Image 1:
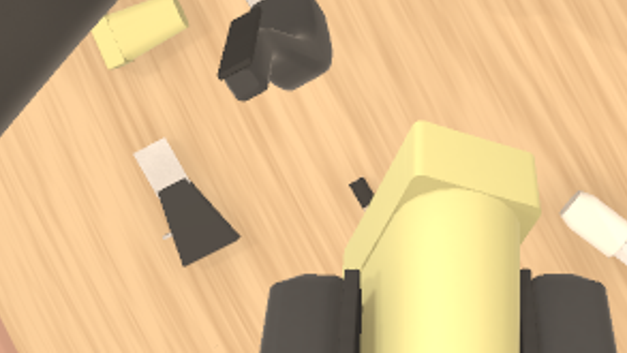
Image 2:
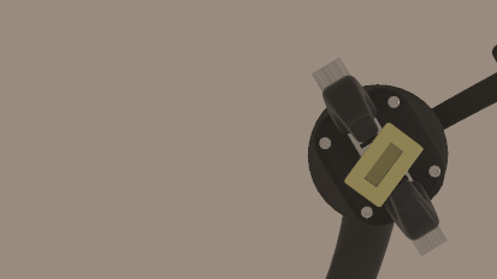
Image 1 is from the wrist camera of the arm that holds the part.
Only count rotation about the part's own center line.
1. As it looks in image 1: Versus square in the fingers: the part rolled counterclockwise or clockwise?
clockwise
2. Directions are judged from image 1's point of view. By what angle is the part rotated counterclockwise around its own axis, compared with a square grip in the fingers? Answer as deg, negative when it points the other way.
-22
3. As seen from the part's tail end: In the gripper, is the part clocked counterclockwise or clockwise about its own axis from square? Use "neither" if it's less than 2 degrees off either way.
clockwise
